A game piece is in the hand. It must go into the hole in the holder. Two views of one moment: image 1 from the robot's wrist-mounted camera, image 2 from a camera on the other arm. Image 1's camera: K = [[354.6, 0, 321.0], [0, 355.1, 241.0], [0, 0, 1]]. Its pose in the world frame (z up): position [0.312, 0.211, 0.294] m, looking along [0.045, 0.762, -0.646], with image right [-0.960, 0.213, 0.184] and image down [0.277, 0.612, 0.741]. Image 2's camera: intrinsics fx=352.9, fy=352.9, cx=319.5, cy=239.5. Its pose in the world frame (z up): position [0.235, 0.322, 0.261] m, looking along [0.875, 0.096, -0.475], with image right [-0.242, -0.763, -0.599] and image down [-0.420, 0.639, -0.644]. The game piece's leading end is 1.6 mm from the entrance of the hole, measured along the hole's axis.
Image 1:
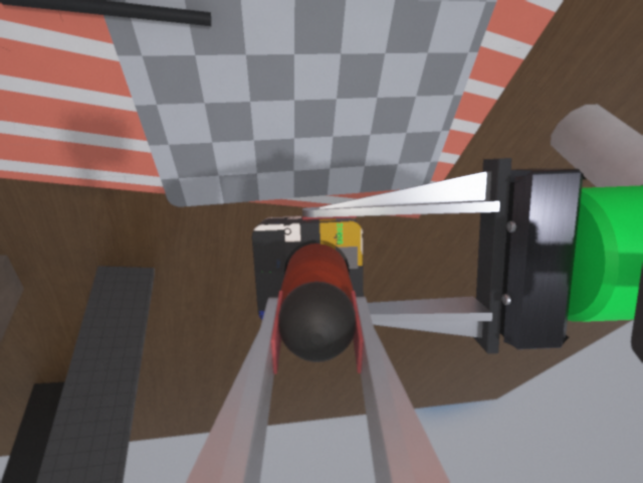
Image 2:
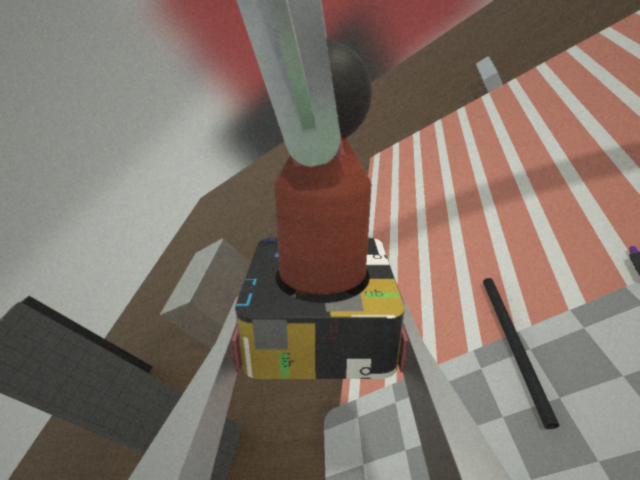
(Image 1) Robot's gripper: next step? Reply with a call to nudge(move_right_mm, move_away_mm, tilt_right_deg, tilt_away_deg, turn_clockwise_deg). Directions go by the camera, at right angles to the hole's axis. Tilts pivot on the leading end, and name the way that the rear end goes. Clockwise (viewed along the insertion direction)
nudge(0.0, 0.0, 0, 0, 0)
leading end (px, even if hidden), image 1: (317,272)
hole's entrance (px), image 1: (317,271)
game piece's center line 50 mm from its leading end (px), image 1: (317,320)
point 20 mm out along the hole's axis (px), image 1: (317,286)
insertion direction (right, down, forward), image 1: [-0.01, -0.20, 0.98]
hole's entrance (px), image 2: (322,275)
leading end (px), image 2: (322,270)
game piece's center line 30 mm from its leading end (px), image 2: (323,174)
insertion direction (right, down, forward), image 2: [0.00, 0.90, 0.43]
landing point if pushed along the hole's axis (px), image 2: (322,275)
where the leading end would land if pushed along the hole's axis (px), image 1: (317,271)
